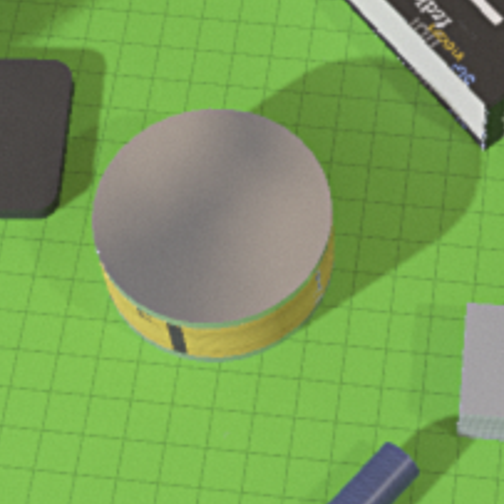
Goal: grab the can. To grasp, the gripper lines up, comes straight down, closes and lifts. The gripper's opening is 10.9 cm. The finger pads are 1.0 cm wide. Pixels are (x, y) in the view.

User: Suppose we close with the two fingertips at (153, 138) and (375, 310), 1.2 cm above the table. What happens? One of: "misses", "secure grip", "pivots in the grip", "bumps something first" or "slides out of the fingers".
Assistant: secure grip
